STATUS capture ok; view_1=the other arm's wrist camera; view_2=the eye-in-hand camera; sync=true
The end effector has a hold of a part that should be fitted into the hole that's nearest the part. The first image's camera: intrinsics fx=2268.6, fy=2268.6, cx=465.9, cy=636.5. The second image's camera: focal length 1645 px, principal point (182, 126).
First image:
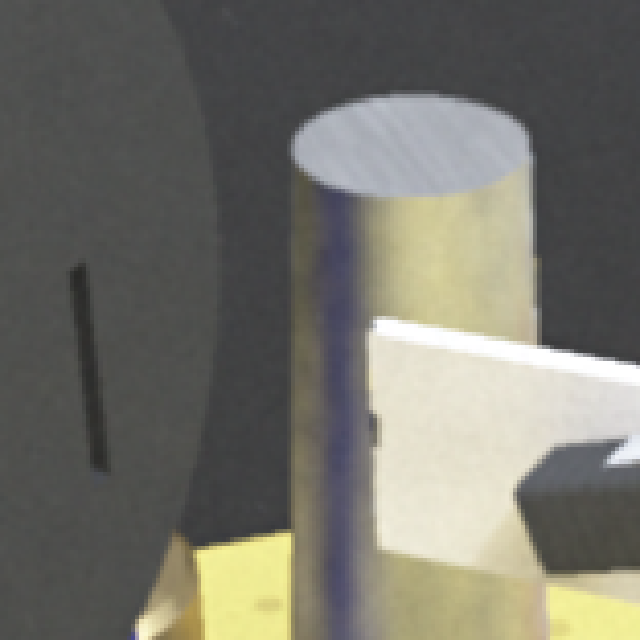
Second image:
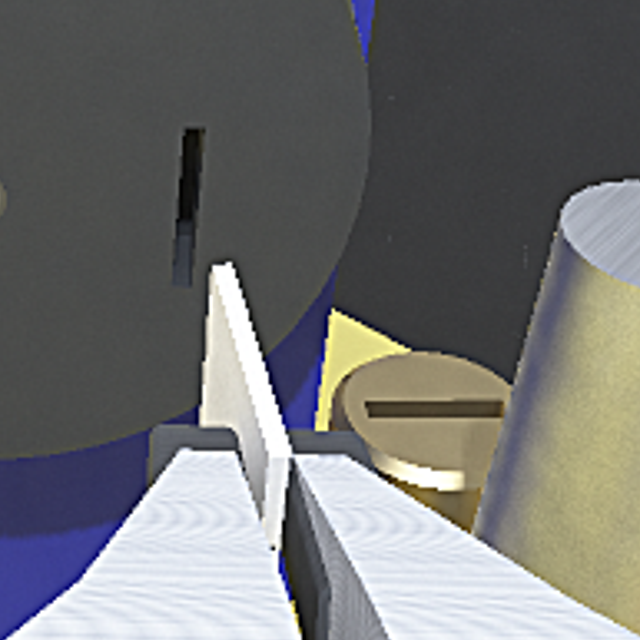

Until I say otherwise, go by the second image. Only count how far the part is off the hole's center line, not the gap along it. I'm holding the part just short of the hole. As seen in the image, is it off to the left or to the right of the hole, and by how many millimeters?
To the right, 3 mm

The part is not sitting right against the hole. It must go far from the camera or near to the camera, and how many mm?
Far from the camera, by 1 mm.

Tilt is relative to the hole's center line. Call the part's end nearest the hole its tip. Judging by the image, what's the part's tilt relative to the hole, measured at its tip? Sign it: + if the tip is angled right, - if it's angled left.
-9°

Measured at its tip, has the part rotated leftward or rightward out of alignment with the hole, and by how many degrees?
Leftward, 9°
